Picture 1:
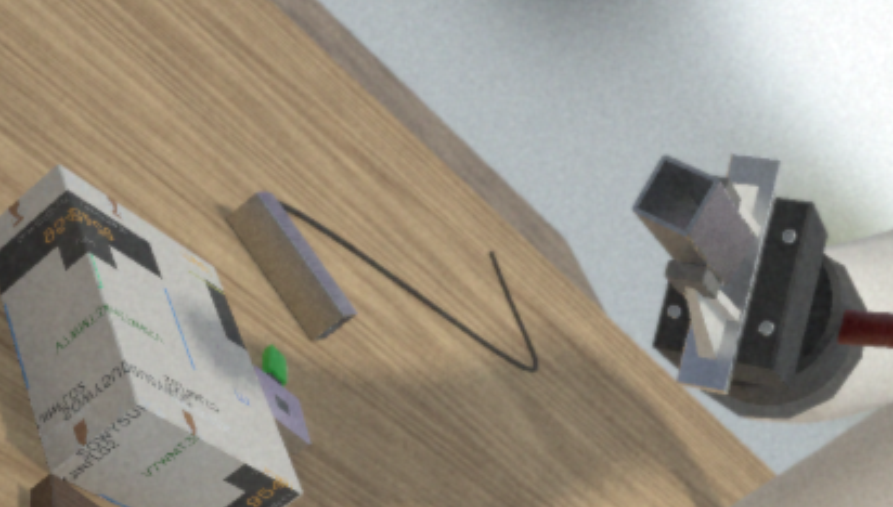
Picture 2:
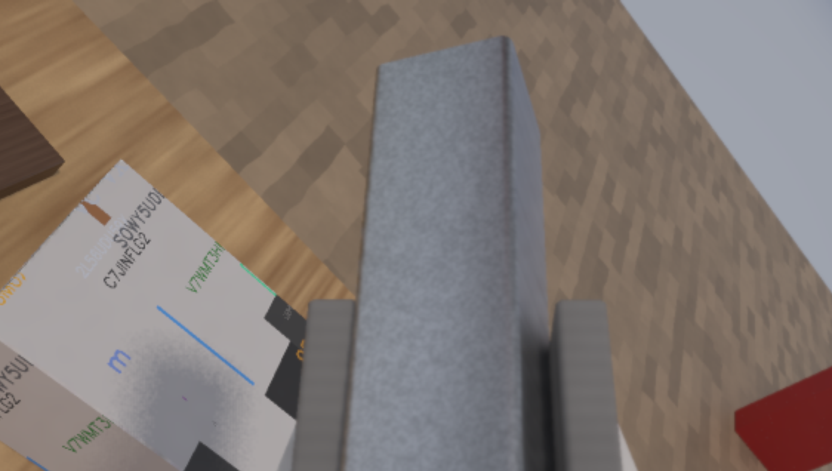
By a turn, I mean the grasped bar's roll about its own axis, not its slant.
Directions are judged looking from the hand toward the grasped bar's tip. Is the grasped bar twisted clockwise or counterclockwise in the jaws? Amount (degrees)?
17 deg counterclockwise
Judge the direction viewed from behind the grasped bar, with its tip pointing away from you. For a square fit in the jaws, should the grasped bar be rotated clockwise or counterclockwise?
clockwise
